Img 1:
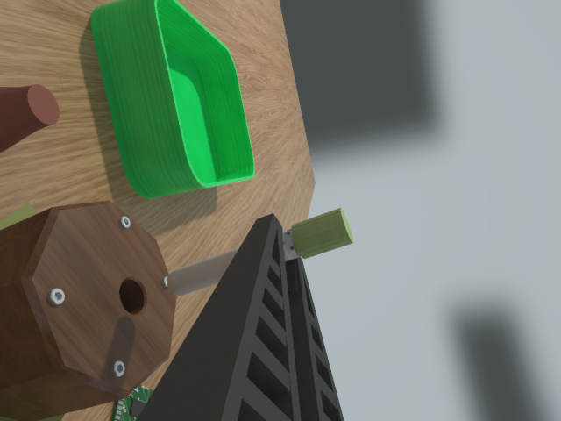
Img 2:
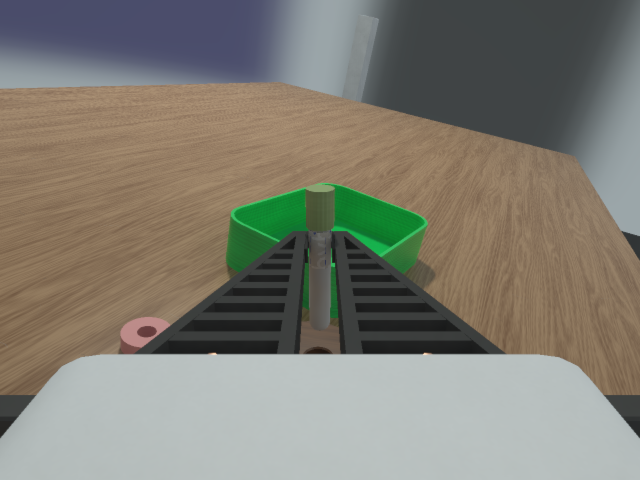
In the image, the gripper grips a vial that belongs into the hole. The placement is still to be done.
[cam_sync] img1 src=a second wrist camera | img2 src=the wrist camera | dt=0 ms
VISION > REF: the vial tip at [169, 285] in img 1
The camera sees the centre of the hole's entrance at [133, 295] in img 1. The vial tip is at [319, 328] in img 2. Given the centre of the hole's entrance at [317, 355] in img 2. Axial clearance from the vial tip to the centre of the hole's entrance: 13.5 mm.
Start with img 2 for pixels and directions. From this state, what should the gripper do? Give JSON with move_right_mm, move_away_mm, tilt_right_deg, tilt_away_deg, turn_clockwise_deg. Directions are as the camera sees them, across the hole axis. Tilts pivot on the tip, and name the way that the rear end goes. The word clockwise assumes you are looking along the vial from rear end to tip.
{"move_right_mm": -0.7, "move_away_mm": 0.0, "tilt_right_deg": 0, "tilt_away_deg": 0, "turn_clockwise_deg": 0}
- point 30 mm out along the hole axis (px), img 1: [212, 269]
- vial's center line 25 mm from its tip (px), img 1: [237, 262]
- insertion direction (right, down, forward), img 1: [-0.91, 0.33, 0.26]
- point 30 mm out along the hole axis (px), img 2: [317, 293]
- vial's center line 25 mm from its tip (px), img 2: [319, 274]
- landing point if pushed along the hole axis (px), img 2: [319, 355]
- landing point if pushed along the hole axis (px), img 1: [135, 297]
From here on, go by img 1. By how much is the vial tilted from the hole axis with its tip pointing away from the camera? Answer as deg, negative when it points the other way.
0
